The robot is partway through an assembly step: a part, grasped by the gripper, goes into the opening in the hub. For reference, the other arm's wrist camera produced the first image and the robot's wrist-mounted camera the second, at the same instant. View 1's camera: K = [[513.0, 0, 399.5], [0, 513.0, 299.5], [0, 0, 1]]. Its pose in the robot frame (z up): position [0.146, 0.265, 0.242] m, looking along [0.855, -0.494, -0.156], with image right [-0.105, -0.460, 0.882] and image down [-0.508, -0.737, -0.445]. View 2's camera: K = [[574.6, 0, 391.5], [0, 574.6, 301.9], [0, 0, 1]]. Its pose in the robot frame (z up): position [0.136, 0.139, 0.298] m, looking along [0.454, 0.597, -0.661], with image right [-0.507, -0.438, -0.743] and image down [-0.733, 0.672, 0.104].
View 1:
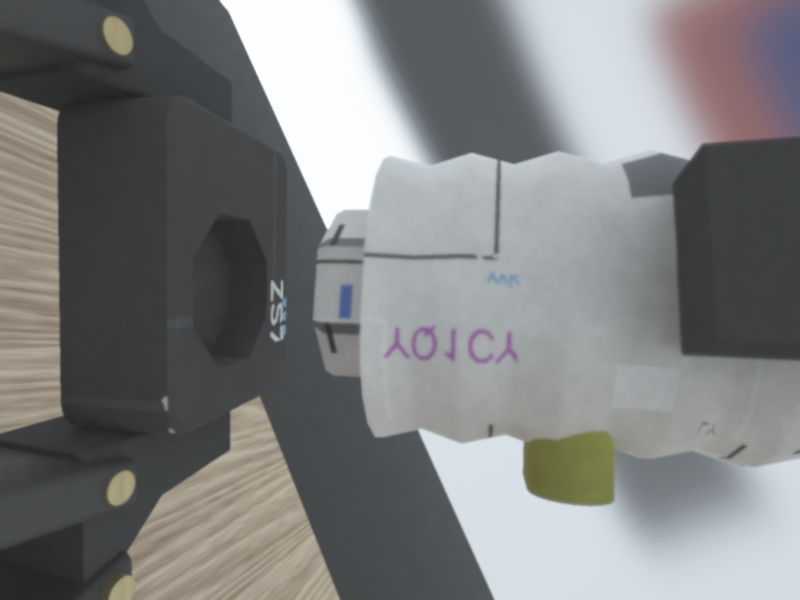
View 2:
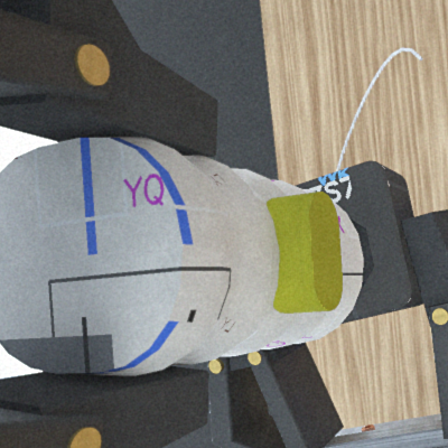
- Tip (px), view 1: (340, 294)
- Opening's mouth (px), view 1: (235, 290)
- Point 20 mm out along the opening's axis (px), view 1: (344, 293)
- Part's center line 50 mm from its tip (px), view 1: (671, 304)
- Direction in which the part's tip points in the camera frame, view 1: [-0.98, -0.03, 0.18]
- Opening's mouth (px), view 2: (329, 259)
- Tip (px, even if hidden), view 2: (295, 268)
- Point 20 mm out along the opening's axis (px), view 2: (292, 255)
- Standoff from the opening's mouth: 20.3 mm
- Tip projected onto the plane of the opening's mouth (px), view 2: (331, 270)
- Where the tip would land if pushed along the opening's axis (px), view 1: (225, 291)

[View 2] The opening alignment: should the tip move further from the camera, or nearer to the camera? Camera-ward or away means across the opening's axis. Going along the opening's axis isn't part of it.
Further
